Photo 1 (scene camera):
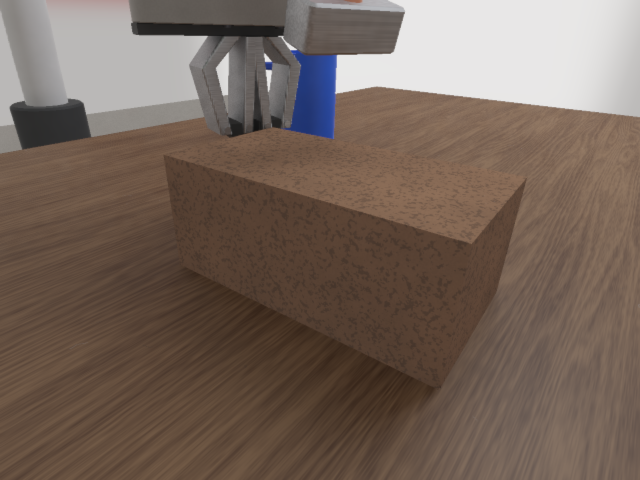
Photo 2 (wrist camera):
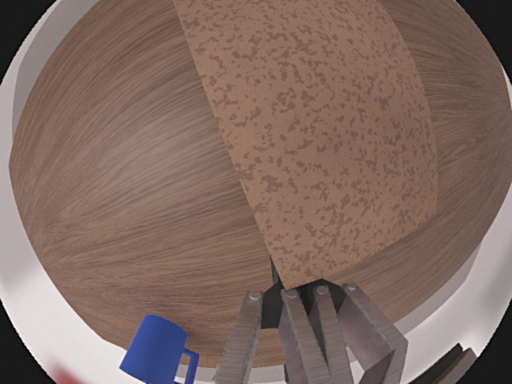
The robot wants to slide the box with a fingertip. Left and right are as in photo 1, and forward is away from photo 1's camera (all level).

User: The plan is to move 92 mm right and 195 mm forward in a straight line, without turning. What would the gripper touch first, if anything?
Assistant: Nothing
